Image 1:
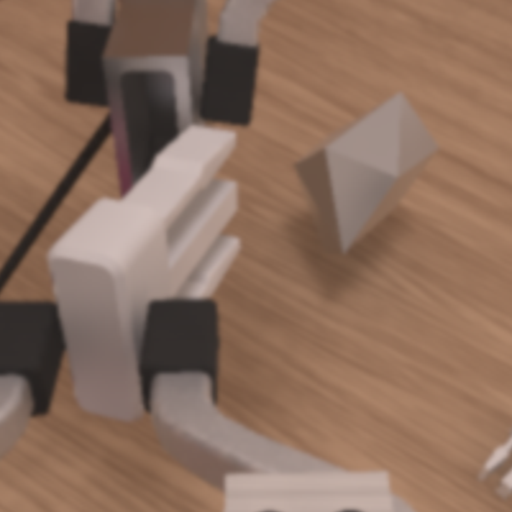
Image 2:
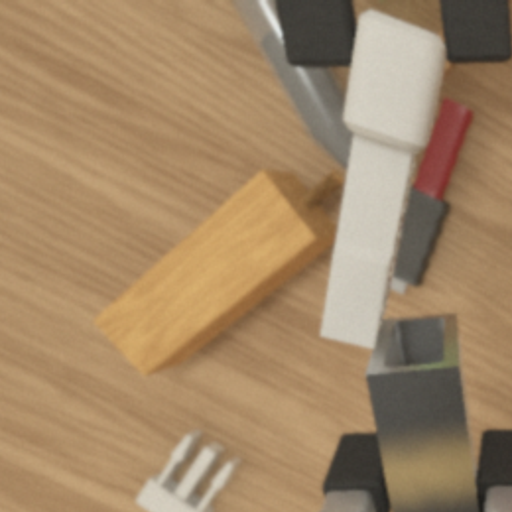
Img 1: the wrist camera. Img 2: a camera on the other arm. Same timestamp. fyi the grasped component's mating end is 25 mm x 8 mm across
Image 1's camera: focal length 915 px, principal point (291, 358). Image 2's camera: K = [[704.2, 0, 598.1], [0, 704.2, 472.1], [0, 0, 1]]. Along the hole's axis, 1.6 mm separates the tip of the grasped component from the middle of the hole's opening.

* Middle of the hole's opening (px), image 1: (153, 146)
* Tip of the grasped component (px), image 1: (216, 190)
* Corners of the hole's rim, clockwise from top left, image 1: (118, 71), (174, 70), (185, 213), (135, 213)
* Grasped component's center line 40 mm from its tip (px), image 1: (106, 329)
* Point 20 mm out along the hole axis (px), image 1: (142, 208)
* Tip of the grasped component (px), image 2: (355, 323)
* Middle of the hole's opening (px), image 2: (416, 339)
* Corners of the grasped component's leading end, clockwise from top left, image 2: (339, 300), (385, 312), (374, 349), (319, 335)
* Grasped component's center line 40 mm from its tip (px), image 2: (404, 59)
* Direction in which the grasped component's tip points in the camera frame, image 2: [-0.31, 0.87, 0.38]
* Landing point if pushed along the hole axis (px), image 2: (357, 332)
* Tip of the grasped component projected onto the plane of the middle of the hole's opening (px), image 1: (216, 185)
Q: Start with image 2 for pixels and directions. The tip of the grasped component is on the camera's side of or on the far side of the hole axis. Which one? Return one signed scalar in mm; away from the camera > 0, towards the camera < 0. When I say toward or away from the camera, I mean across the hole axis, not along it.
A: 9
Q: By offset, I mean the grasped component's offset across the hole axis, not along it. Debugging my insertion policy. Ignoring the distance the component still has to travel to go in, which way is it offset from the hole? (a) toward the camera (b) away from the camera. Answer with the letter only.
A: b
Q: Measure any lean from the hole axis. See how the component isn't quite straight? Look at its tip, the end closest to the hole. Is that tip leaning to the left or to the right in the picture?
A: Left
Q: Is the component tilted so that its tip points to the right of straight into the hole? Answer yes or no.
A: no
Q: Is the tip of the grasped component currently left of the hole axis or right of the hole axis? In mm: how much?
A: Left, 9 mm
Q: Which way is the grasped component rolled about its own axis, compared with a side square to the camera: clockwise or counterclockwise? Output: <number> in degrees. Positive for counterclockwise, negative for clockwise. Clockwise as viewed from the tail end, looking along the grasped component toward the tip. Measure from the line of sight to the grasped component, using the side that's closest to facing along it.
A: -3.3
